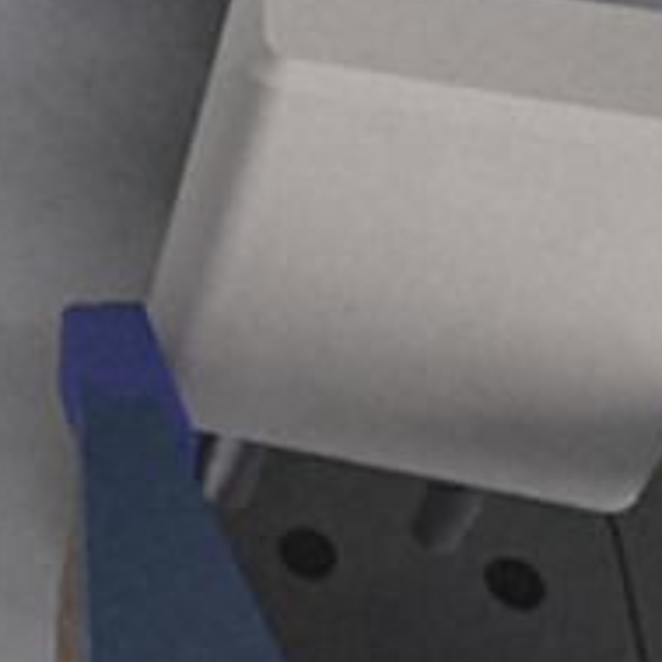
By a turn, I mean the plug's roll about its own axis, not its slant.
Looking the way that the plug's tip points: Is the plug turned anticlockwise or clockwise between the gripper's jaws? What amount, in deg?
15.2° clockwise
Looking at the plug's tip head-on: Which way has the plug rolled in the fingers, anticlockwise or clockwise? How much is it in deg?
15.2° anticlockwise
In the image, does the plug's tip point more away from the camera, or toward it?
Away
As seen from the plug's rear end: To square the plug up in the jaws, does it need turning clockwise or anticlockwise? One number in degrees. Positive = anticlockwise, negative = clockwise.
15.2
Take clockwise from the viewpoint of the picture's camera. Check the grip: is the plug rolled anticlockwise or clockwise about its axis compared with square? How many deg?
15.2° clockwise
